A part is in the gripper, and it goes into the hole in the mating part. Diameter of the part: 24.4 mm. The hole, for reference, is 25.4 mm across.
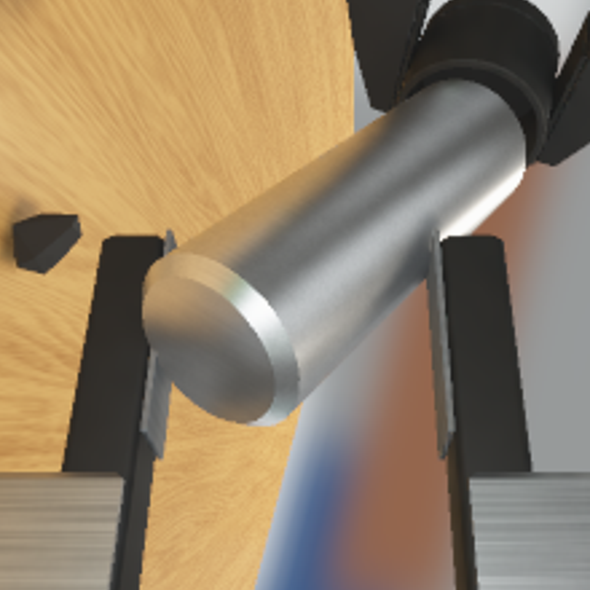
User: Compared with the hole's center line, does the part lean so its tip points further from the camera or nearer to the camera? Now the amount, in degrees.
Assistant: Further, 11 degrees

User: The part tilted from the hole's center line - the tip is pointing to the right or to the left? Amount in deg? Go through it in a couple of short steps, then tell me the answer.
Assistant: Tip at (466, 142)
50 mm back along its center line: (308, 270)
If it were straight, that would be at (404, 359)
The difference has a component of 115.1 px to the left
At about 7.2 px/mm, that's 115.1 / 7.2 = 16.0 mm
Its tail end leans asin(16.0 / 50) = 19° that way, so its tip points to the right
Answer: Right, 19 degrees
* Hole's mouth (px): (467, 127)
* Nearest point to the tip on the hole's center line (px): (463, 142)
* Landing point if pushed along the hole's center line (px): (470, 127)
